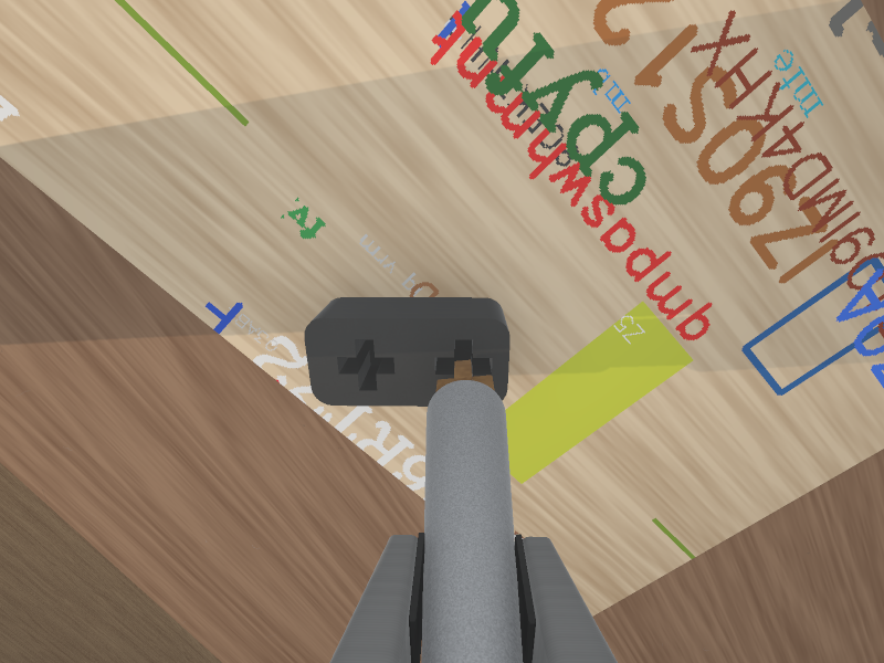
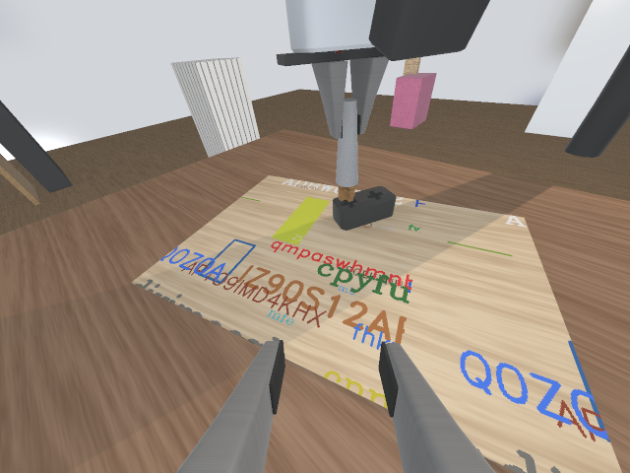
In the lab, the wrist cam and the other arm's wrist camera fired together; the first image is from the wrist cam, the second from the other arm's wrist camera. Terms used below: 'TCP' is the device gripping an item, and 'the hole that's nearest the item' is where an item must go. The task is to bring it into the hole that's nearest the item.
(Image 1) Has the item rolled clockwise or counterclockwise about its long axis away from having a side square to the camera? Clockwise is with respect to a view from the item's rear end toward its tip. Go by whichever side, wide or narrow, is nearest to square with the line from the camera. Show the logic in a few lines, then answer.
Across its tip, its midline runs from (439, 386) to (491, 381)
Square to the camera, that would run from (439, 384) to (491, 383)
So it's rolled about 4° counterclockwise
=> Counterclockwise
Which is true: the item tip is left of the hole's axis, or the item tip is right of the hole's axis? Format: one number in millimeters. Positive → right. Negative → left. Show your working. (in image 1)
Tip at (465, 383), hole at (463, 366)
Gap along the axis ≈ 3.7 mm
Pushed straight in, it lands at (465, 378)
Its miss has a component of 1.5 px right
Scale that way ≈ 2.93 px/mm
Offset = 1.5 / 2.93 = 0.5 mm
=> 0.5
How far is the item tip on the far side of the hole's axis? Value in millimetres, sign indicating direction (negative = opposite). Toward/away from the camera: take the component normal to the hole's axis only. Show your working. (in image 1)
Image 1: tip at (465, 383), hole at (463, 366)
Image 2: tip at (346, 197), hole at (348, 202)
Let g be the gap along the axis, d the offset away from image 1's camera, and s the offset to the right in image 1
s ≈ 0.5 mm
In image 1 it looks 5.9 mm out along the axis: 0.44 g + 0.9 d = 5.9
In image 2 it looks 5.2 mm out along the axis: 0.84 g + 0.48 d - 0.27 s = 5.2
Solving: g = 3.6 mm, d = 4.8 mm
=> 4.8
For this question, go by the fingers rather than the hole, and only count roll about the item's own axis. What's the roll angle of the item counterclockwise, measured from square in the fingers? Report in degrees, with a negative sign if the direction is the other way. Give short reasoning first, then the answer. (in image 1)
Across its tip, its midline runs from (439, 386) to (491, 381)
Square in the fingers, that would run from (439, 383) to (491, 384)
So it's rolled about 6° counterclockwise
=> 6
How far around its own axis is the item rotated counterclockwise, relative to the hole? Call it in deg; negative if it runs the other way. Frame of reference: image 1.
6
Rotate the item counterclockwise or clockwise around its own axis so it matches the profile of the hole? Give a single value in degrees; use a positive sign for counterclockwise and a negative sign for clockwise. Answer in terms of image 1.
-6
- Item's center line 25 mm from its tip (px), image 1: (466, 427)
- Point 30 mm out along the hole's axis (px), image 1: (464, 414)
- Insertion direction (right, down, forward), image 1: [0.02, -0.35, 0.93]
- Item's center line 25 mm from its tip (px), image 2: (346, 177)
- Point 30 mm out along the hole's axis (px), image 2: (349, 177)
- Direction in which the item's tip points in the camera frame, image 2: [0.06, 0.75, 0.65]
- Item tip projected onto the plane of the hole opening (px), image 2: (346, 200)
